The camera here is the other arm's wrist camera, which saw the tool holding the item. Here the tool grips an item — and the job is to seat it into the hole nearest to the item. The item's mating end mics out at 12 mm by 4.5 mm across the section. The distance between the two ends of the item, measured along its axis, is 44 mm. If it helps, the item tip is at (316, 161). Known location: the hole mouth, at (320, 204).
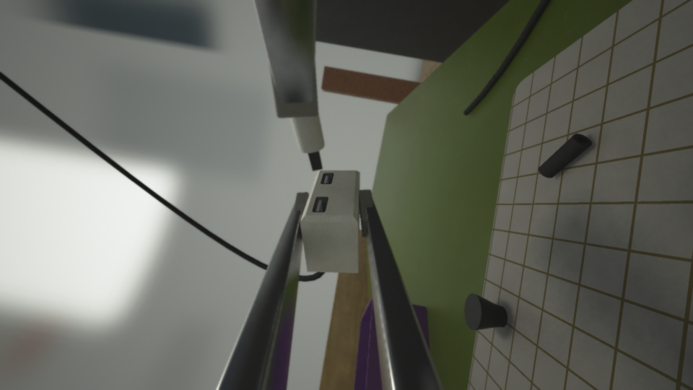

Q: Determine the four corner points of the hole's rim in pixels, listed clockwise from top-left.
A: (317, 197), (327, 197), (324, 211), (313, 211)

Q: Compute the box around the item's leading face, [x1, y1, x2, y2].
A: [309, 151, 322, 171]

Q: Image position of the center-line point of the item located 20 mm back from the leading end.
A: (306, 123)

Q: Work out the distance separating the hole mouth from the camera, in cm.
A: 12.8 cm

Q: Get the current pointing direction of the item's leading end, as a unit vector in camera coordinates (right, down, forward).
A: [0.09, 0.62, 0.78]

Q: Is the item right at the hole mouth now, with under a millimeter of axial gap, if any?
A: no

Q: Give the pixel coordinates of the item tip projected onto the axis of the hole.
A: (316, 161)

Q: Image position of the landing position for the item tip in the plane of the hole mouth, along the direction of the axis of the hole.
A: (320, 204)

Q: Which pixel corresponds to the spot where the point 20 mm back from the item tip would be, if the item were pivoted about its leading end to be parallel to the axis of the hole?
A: (311, 115)

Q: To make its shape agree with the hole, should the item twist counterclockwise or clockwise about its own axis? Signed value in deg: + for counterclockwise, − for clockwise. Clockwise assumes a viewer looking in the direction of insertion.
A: -13

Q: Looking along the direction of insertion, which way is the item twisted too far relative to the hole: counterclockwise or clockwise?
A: counterclockwise

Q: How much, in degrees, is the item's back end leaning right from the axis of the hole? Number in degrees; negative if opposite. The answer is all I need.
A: -6

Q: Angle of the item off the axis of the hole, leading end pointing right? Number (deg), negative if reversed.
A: 6

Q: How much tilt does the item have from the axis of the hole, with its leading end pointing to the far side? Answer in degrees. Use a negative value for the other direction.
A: 20

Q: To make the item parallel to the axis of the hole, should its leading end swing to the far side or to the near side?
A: near side

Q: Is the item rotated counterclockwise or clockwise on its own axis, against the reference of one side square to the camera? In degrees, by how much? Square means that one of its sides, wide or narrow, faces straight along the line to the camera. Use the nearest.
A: clockwise, 2°

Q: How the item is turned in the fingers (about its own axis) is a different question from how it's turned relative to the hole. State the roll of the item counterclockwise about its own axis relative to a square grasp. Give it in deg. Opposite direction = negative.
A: -1
